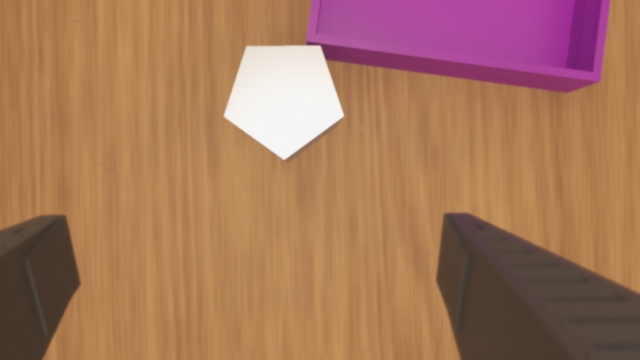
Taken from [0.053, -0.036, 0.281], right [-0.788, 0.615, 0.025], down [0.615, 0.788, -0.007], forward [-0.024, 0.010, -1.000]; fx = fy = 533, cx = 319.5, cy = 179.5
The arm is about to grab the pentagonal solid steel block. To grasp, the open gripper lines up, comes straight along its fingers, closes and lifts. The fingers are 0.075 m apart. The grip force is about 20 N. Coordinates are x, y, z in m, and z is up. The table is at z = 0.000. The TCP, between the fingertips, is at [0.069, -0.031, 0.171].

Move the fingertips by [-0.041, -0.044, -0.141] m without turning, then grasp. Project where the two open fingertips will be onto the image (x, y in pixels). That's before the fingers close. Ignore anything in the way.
[216, 85] and [376, 86]

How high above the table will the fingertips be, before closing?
0.030 m

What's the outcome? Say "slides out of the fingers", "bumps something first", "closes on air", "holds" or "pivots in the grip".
holds
